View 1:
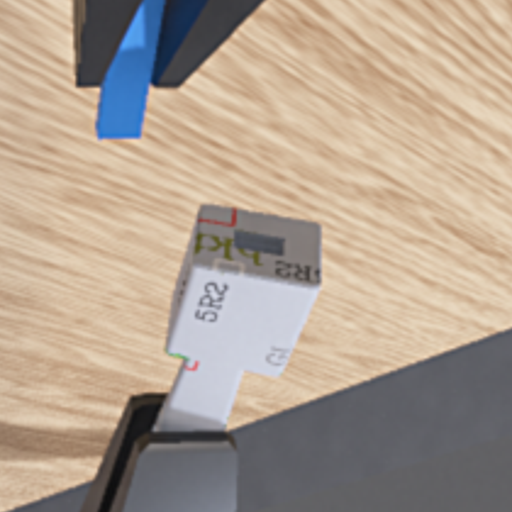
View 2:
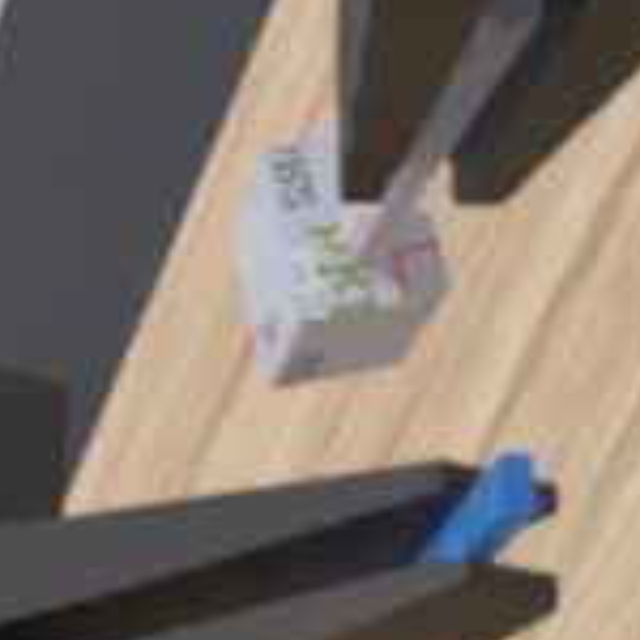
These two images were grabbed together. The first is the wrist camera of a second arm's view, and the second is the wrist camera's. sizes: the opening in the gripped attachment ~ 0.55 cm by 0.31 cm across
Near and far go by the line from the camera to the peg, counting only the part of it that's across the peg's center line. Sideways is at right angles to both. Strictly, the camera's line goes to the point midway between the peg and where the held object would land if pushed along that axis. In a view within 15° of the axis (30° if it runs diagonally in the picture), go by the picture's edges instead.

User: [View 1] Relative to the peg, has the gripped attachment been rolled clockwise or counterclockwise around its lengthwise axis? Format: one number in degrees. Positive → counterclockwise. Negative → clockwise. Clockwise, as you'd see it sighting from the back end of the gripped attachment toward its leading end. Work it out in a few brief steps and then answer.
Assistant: Across its leading end, its midline runs from (196, 231) to (322, 254)
Matched to the peg, that would run from (197, 241) to (320, 244)
So it's rolled about 14° counterclockwise
Final answer: +14

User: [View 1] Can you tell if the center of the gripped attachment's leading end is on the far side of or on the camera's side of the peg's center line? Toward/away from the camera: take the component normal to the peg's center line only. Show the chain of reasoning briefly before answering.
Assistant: View 1: leading end at (259, 242), peg at (117, 132)
View 2: leading end at (316, 299), peg at (518, 482)
Let g be the gap along the axis, d the offset away from view 1's camera, and s the offset to the right in view 1
s ≈ 18.3 mm
In view 1 it looks 10.4 mm out along the axis: 0.81 g - 0.59 d + 0.05 s = 10.4
In view 2 it looks 1.9 mm out along the axis: 0.44 g + 0.73 d + 0.52 s = 1.9
Solving: g = 2.9 mm, d = -12.2 mm
Final answer: Camera's side

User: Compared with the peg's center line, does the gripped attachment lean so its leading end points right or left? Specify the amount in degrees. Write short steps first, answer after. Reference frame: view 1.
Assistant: Leading end at (259, 242)
30 mm back along its center line: (195, 412)
If it were straight, that would be at (208, 412)
The difference has a component of 12.6 px left
At about 7.85 px/mm, that's 12.6 / 7.85 = 1.6 mm
Its back end leans asin(1.6 / 30) = 3° that way, so its leading end points right
Final answer: Right, 3 degrees

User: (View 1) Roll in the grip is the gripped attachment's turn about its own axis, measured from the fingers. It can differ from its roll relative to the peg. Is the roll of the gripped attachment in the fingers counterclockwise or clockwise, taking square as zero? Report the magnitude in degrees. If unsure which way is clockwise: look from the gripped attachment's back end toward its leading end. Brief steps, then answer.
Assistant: Across its leading end, its midline runs from (196, 231) to (322, 254)
Square in the fingers, that would run from (197, 241) to (320, 244)
So it's rolled about 14° counterclockwise
Final answer: Counterclockwise, 14 degrees

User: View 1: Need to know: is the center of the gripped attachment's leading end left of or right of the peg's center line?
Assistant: Right

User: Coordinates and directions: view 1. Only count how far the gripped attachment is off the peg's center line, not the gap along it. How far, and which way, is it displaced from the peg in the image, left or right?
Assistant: 18.3 mm right
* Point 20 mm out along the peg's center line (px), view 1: (98, 255)
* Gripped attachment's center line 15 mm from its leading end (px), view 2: (356, 219)
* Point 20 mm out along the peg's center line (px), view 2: (600, 382)
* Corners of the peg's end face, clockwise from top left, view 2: (500, 452), (533, 453), (535, 513), (502, 512)
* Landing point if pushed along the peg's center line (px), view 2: (309, 316)
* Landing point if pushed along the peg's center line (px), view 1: (265, 222)
